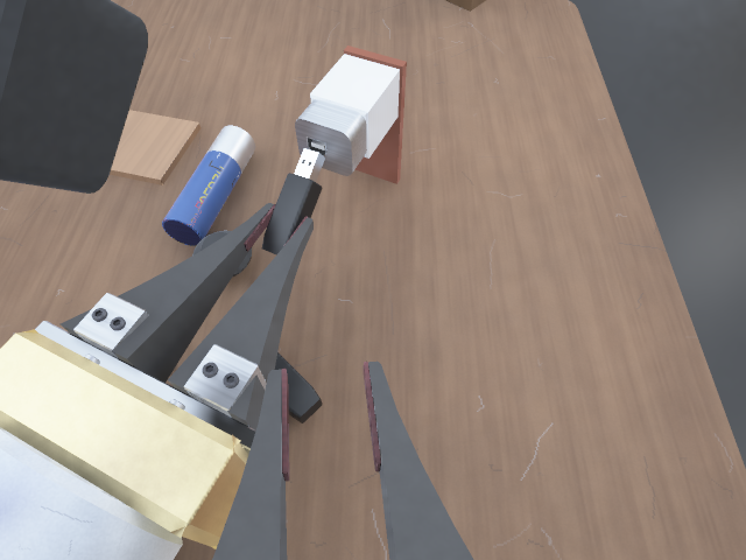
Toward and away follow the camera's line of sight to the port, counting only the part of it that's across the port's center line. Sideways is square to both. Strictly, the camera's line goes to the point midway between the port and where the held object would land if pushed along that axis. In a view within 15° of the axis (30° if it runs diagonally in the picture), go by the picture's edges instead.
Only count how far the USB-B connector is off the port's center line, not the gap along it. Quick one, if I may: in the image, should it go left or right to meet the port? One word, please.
left
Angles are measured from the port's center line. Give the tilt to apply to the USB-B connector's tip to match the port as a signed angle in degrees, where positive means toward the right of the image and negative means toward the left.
+16.2°
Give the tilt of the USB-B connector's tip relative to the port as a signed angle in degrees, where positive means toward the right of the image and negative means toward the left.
-16.2°
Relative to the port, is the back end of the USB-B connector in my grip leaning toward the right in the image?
Yes
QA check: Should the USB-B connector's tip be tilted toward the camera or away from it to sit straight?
The tip should be tilted 27.1° away from the camera.
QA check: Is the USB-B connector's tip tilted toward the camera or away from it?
The tip is tilted 27.1° toward the camera.
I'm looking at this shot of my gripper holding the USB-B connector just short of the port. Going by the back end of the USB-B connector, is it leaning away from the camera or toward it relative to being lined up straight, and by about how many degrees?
Away from the camera, 27.1°
